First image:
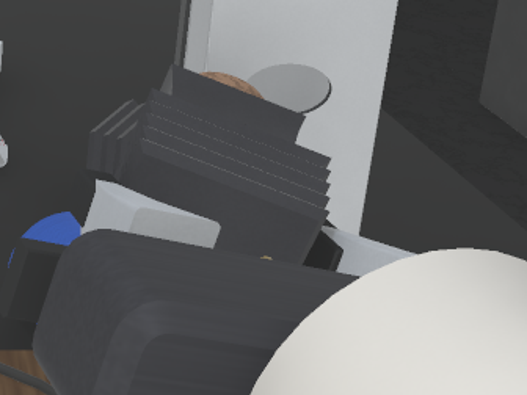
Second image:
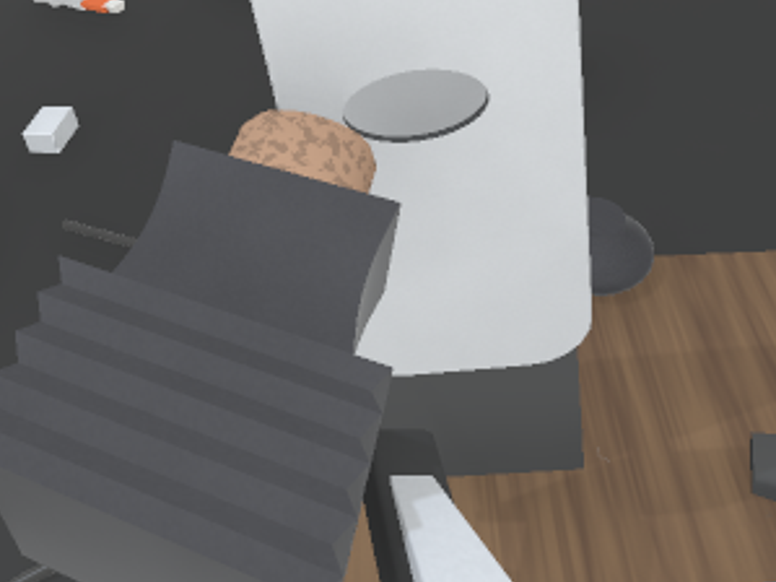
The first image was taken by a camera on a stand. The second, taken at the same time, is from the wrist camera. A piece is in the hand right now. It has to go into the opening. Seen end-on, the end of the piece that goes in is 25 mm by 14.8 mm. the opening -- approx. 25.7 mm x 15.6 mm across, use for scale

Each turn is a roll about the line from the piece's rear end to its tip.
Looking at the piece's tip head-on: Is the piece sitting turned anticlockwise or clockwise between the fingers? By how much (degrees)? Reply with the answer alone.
Clockwise, 3 deg

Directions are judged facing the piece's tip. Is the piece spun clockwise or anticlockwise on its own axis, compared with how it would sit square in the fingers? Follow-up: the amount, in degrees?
Clockwise, 3 deg

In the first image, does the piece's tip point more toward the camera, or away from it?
Away

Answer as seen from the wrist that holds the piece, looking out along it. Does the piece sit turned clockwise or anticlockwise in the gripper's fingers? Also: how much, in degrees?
Anticlockwise, 3 deg
